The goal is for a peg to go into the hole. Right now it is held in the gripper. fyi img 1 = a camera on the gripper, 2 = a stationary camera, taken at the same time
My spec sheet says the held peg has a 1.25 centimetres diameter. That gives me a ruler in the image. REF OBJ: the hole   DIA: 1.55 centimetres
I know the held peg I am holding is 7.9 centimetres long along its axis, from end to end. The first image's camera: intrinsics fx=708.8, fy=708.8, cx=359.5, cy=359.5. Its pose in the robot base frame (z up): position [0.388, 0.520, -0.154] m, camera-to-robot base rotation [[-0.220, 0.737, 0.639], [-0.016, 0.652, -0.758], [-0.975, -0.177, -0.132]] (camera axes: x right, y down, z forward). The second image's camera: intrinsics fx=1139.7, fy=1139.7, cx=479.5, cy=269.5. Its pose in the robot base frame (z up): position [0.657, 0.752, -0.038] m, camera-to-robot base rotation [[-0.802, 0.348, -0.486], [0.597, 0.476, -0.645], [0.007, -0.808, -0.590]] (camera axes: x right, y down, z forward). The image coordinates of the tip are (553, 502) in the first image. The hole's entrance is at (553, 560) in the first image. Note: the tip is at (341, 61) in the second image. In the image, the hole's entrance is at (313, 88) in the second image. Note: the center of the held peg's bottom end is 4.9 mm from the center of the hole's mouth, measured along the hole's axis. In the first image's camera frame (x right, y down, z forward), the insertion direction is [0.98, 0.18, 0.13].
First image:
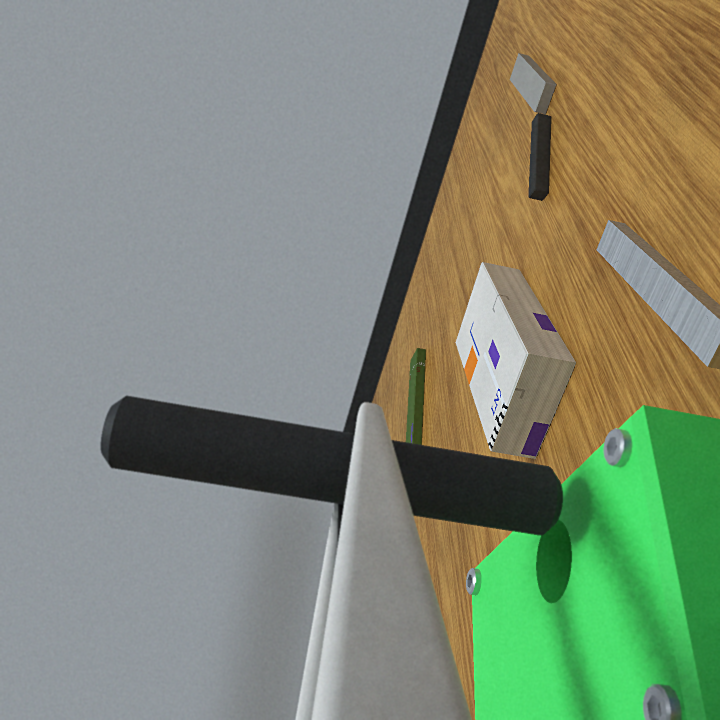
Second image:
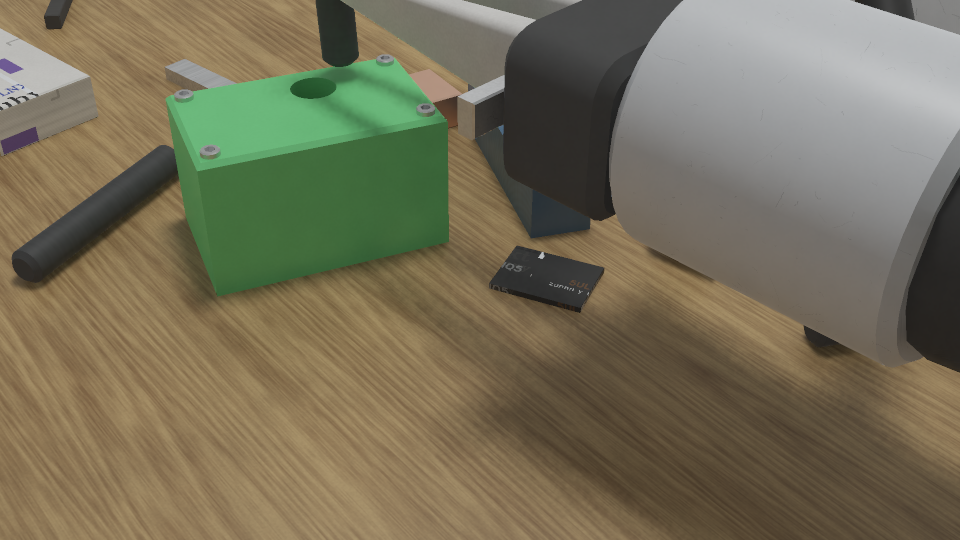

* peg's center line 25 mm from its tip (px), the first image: (418, 480)
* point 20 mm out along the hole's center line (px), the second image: (308, 32)
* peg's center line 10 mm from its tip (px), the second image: (338, 34)
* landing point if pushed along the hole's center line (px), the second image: (342, 74)
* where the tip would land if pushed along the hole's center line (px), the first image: (578, 506)

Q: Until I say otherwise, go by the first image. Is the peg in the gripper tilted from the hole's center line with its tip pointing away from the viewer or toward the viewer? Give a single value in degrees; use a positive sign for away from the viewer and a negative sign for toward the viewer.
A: -2

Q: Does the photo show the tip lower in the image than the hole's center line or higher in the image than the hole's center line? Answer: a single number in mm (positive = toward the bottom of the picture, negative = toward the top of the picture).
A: -10.5

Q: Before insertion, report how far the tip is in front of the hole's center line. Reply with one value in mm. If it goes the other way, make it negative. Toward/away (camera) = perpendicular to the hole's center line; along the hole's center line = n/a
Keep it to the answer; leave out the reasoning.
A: 8.4
